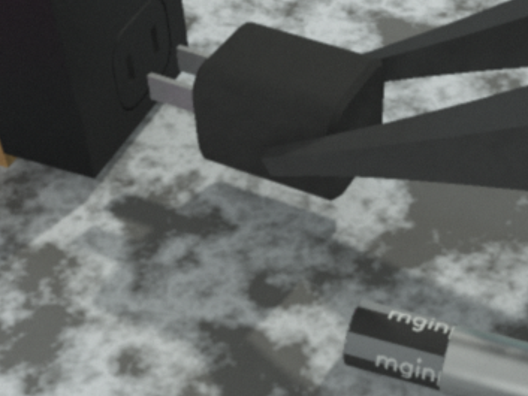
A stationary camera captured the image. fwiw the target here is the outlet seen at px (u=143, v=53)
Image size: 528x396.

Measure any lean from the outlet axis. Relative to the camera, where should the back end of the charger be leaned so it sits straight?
Away from the camera
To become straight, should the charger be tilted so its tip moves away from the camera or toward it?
It should be tilted so its tip moves toward the camera.
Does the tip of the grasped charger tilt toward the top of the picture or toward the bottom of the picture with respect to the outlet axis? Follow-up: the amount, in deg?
up, 3 degrees
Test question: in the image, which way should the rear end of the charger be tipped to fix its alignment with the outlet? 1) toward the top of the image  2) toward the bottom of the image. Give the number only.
1
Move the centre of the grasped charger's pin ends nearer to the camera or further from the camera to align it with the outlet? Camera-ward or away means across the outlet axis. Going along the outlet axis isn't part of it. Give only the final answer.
further
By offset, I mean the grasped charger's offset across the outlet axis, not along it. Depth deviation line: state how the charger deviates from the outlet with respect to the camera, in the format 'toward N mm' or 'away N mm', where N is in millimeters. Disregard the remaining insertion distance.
toward 11 mm
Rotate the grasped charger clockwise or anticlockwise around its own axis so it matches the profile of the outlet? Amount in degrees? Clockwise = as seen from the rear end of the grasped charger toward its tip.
anticlockwise, 2 degrees
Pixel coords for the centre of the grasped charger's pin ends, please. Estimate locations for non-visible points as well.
(164, 71)
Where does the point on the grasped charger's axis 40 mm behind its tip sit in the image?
(315, 118)
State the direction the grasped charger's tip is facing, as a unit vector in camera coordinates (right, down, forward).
[-0.90, -0.34, 0.26]
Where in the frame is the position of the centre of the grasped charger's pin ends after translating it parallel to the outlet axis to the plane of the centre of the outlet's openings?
(119, 60)
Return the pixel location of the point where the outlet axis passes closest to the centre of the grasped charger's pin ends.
(186, 64)
